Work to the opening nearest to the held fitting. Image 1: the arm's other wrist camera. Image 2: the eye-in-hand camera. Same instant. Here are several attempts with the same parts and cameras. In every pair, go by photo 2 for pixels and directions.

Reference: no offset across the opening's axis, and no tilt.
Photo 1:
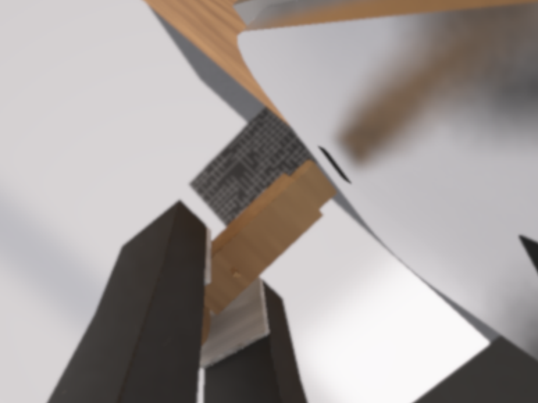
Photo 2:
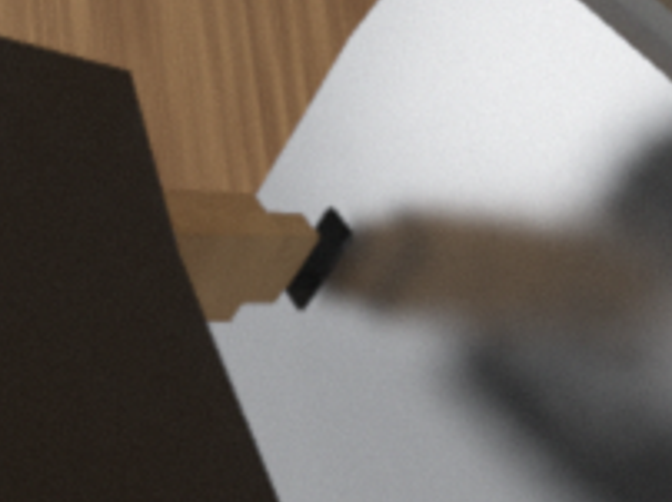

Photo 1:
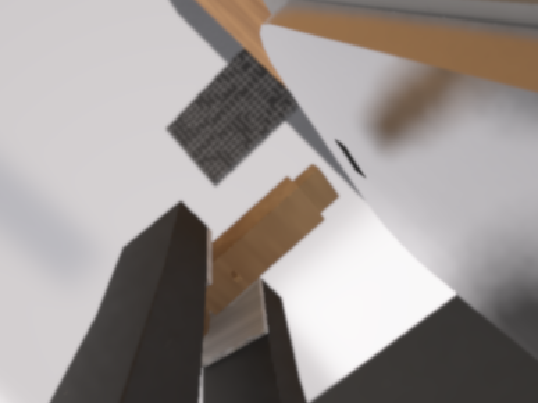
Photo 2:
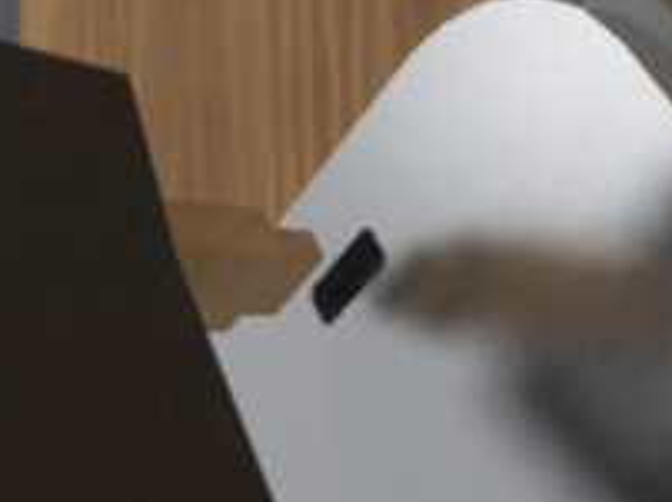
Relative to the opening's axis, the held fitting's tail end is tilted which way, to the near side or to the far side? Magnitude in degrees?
0°
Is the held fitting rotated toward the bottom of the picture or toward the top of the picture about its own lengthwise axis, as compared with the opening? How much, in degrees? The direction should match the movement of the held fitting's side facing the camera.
0°
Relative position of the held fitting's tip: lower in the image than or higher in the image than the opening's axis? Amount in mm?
0.0 mm
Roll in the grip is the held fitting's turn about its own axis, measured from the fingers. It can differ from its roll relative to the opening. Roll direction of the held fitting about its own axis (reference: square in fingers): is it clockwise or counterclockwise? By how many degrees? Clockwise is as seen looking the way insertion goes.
7° clockwise
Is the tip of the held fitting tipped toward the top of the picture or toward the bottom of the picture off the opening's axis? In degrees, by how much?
0°
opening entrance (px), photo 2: [346, 277]

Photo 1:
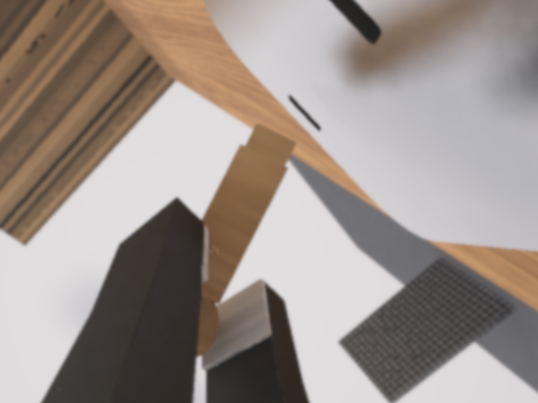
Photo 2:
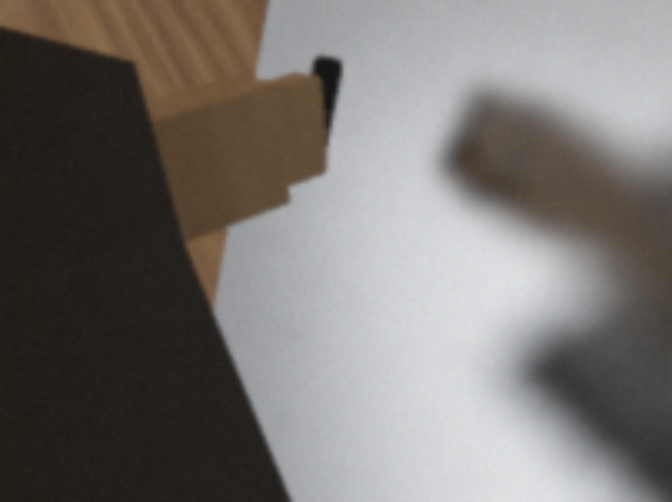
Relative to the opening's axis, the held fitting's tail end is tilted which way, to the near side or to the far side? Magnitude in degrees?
2° to the far side
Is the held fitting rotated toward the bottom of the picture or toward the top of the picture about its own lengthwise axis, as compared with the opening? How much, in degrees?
0°
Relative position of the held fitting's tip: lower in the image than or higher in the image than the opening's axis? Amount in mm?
1.3 mm lower
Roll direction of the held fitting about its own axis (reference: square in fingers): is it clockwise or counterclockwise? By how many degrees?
30° counterclockwise
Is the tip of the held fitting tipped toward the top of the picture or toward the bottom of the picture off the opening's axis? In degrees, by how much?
19° up
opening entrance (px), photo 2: [319, 109]

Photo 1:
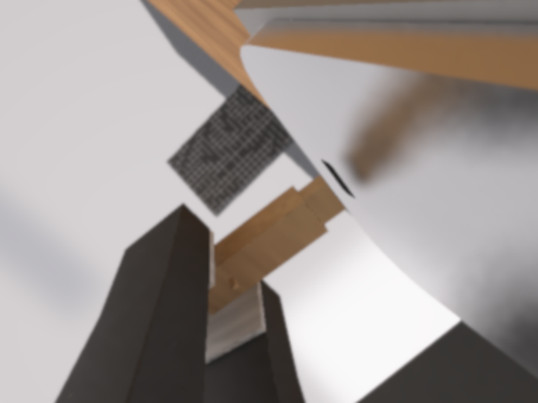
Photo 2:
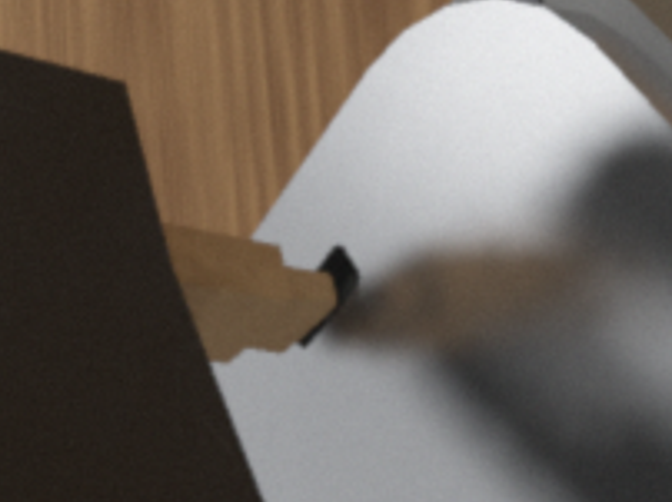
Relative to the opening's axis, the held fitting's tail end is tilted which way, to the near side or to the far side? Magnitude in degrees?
8° to the far side
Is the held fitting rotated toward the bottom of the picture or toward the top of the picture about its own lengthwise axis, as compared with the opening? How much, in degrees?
9° down
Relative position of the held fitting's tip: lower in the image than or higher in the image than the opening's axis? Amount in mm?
1.7 mm lower
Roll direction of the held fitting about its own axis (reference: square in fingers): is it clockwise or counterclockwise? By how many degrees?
13° clockwise
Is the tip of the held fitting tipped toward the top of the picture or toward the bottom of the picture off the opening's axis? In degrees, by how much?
9° down
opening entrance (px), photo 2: [320, 297]

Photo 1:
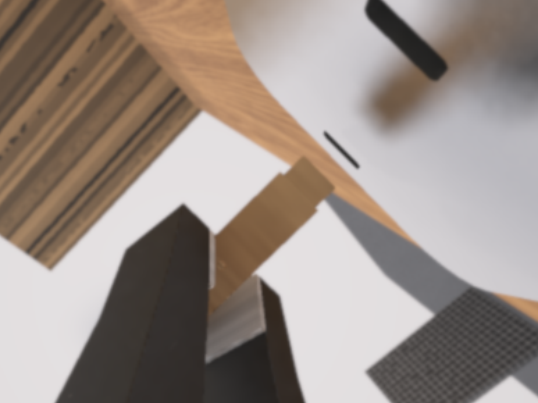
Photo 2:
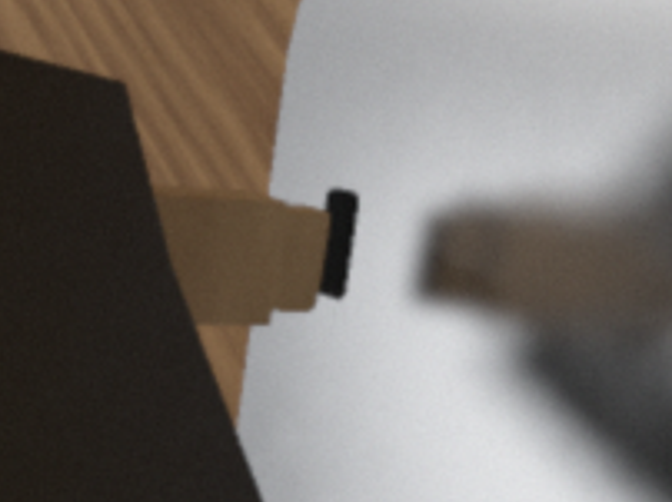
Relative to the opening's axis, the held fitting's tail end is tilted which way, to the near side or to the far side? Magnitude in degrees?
6° to the far side
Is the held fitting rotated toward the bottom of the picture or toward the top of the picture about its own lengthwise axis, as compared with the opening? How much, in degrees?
2° down
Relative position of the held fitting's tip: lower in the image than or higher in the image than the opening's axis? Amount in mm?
1.6 mm lower
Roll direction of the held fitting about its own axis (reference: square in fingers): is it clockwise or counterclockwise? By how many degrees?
31° counterclockwise
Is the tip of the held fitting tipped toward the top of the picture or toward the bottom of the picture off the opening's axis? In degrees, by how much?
1° down
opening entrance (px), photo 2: [336, 243]

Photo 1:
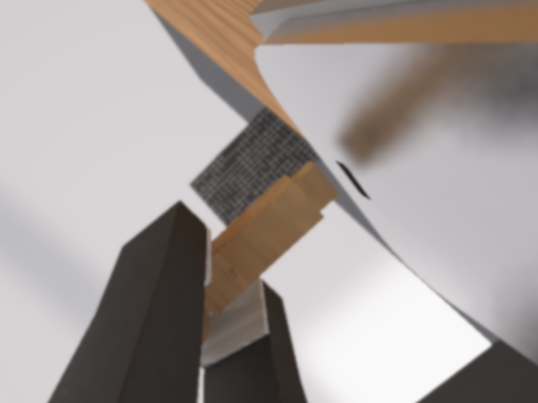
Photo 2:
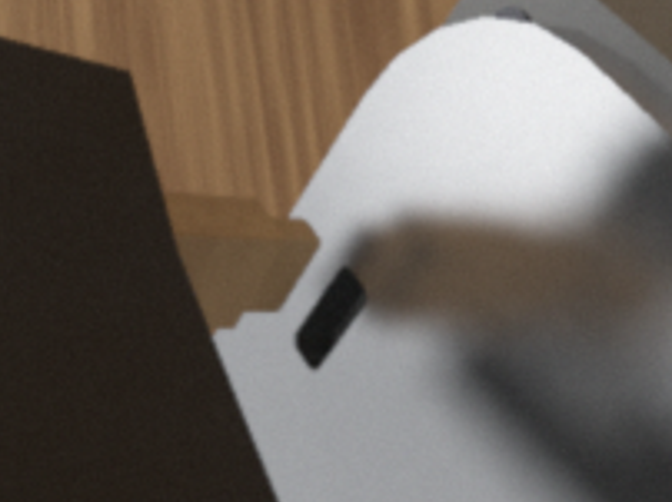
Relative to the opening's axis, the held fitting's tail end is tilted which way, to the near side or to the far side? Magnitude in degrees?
1° to the far side
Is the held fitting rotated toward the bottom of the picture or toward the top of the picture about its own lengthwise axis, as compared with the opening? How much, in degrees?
2° up
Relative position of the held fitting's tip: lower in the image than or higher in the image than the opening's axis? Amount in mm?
5.4 mm higher
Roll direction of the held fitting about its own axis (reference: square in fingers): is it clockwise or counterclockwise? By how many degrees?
2° counterclockwise
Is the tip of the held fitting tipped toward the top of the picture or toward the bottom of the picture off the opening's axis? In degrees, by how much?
1° down
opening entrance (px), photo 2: [329, 319]
